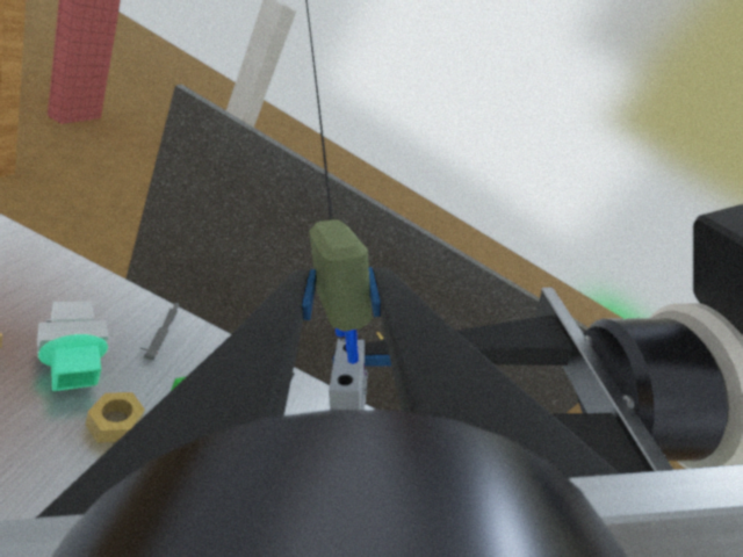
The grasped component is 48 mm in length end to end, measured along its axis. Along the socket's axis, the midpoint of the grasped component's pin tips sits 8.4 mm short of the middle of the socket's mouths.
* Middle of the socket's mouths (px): (347, 362)
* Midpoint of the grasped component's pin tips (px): (347, 347)
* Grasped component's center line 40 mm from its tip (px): (337, 254)
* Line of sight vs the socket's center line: 47 deg
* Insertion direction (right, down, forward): [-0.01, 0.86, 0.51]
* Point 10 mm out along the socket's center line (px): (347, 344)
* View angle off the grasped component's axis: 54 deg
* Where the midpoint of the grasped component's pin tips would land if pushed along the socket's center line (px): (347, 362)

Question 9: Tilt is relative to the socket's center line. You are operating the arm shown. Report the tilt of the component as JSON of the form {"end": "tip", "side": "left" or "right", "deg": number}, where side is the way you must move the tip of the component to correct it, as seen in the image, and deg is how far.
{"end": "tip", "side": "left", "deg": 3}

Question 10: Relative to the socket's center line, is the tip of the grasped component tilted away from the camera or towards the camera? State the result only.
Towards

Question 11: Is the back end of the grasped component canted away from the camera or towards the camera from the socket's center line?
Away

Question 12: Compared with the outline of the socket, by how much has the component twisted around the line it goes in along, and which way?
Anticlockwise, 20°.

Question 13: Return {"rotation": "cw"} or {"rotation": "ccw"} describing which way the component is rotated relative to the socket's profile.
{"rotation": "ccw"}

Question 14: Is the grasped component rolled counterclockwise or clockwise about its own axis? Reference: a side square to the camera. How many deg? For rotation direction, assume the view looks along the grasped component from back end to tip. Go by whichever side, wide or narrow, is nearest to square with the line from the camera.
Counterclockwise, 11 deg

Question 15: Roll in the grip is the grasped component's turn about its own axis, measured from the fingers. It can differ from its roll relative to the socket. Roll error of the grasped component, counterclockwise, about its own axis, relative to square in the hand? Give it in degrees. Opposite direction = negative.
14
